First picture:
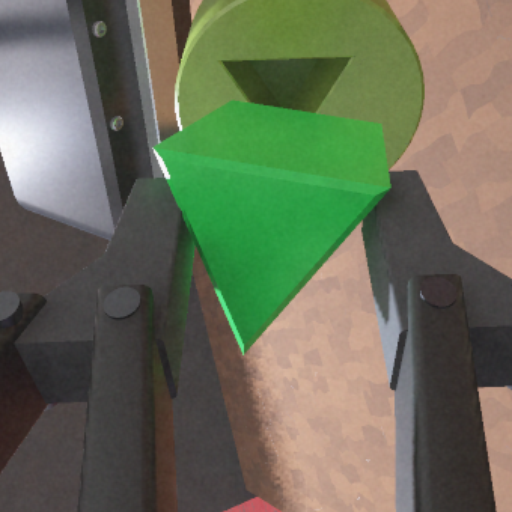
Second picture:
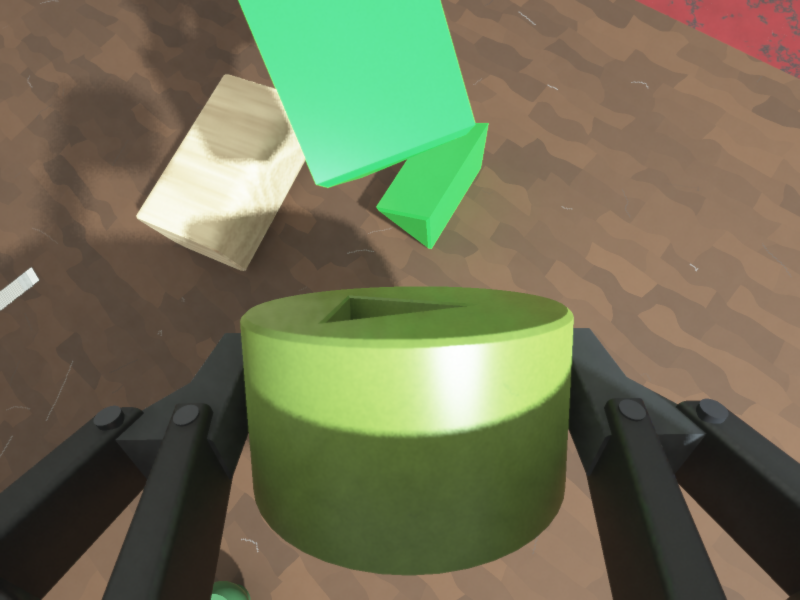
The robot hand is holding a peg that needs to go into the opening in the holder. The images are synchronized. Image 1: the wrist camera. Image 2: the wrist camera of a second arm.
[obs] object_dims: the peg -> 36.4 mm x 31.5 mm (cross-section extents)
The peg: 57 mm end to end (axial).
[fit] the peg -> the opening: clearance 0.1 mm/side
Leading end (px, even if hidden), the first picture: (300, 152)
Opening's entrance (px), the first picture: (287, 93)
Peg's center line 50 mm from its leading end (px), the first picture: (266, 220)
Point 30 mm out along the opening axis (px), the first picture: (292, 148)
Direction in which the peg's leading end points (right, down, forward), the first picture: [0.13, -0.19, 0.97]
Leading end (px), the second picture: (385, 166)
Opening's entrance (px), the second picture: (384, 305)
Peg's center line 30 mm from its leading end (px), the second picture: (331, 18)
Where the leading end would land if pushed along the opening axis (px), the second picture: (388, 304)
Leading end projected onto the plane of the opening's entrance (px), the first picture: (293, 96)

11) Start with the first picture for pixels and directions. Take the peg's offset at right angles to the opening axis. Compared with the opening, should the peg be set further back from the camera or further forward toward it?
Further forward

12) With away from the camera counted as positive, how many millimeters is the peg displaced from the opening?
0.9 mm

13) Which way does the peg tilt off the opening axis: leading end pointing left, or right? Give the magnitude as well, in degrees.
Right, 8°

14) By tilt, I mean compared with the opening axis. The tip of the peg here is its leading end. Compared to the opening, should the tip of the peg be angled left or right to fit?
Left.

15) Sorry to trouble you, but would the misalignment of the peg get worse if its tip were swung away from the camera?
Yes

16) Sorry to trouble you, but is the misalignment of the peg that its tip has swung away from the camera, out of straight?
Yes

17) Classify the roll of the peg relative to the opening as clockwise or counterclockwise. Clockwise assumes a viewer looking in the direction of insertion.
Clockwise

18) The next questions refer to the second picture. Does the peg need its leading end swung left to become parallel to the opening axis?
Yes

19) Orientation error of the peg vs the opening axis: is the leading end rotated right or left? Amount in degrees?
Right, 20°

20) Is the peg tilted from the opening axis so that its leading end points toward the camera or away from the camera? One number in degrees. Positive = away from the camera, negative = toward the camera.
9

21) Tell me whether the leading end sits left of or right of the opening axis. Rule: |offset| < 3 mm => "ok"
ok

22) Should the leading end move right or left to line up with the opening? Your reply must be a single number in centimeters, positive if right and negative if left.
-0.08

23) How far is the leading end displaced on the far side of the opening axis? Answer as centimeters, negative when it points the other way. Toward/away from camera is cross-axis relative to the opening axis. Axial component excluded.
0.17
